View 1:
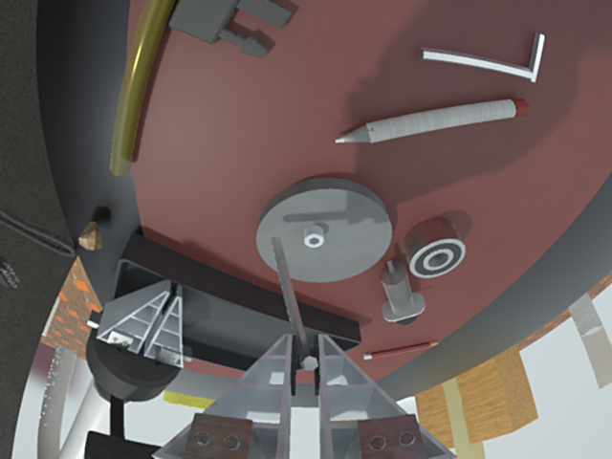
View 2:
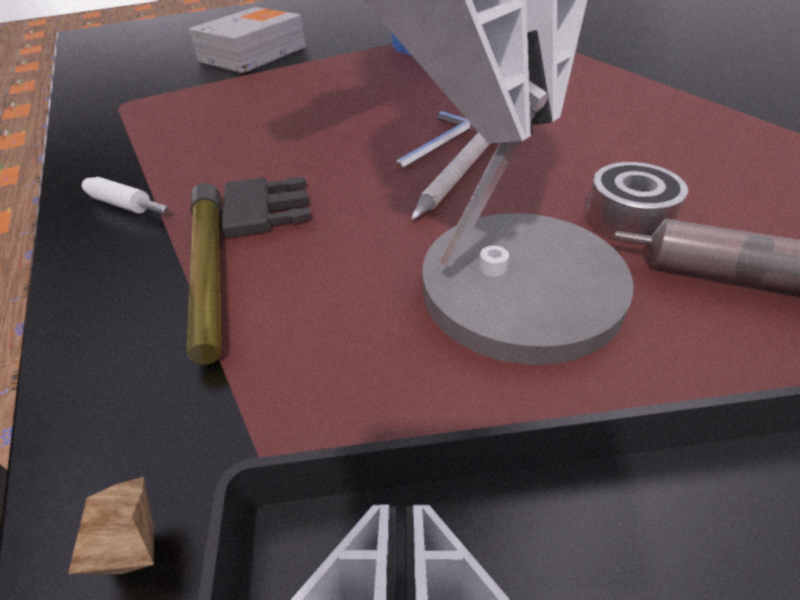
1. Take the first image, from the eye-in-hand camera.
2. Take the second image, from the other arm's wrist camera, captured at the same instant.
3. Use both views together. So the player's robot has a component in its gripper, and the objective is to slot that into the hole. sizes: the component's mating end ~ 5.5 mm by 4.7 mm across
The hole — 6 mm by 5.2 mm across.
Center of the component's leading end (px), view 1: (275, 238)
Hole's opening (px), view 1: (314, 241)
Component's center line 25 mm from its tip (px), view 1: (286, 286)
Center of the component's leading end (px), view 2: (446, 262)
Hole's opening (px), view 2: (494, 253)
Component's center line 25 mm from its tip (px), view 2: (476, 205)
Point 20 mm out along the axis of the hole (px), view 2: (499, 206)
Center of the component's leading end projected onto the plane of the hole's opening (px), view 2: (446, 270)
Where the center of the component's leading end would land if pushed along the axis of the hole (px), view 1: (275, 232)
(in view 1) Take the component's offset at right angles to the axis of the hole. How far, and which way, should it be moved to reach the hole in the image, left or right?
19.4 mm right
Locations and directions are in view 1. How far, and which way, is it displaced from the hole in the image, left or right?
19.4 mm left
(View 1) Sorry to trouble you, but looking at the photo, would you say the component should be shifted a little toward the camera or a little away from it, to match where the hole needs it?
away
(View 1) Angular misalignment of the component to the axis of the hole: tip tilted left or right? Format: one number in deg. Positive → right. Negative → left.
-13
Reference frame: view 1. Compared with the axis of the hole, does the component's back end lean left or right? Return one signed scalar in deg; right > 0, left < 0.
13
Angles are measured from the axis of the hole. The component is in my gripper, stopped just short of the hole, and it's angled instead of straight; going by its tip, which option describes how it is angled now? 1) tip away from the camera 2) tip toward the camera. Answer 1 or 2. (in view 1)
2
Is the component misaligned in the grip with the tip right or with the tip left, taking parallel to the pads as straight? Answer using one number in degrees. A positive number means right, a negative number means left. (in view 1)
-15
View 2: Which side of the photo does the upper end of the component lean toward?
The right.
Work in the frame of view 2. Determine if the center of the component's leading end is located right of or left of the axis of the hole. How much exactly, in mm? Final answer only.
Left, 17.0 mm
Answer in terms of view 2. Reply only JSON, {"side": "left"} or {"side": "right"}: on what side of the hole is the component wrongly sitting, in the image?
{"side": "left"}
